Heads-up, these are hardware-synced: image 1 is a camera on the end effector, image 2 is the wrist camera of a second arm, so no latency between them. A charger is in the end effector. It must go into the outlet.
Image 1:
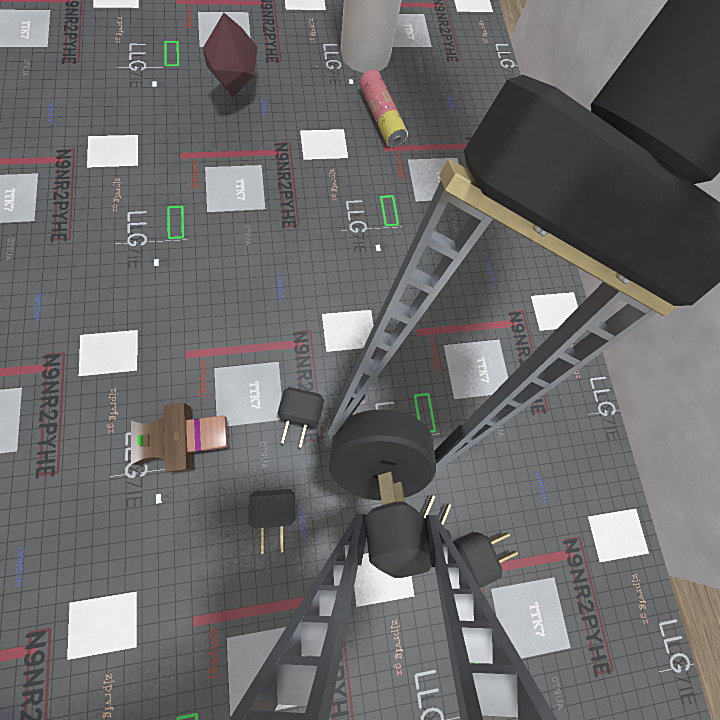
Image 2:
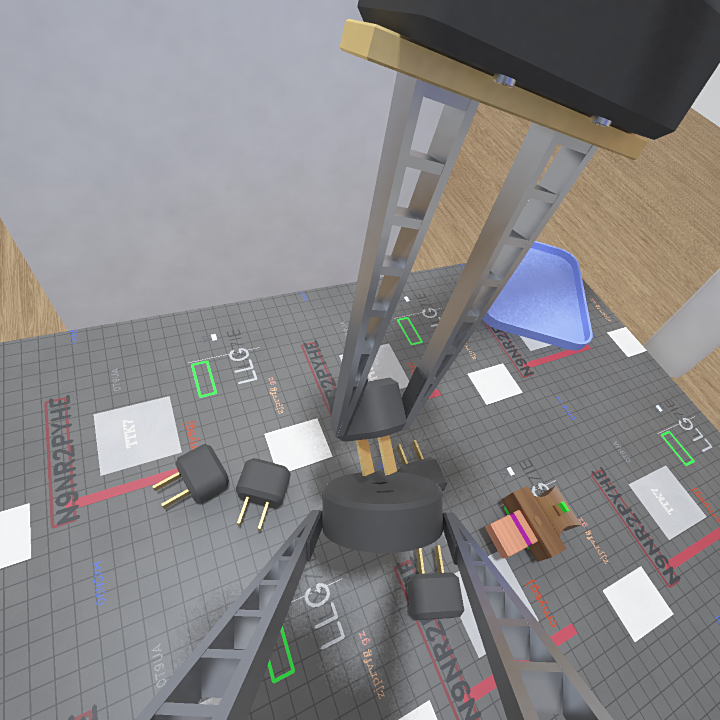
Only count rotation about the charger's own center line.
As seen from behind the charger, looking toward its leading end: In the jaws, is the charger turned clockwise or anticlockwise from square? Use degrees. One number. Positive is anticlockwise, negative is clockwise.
+20

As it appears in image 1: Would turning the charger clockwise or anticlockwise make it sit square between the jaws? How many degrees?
Clockwise, 20 deg

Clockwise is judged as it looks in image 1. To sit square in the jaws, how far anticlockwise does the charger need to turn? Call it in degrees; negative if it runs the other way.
-20
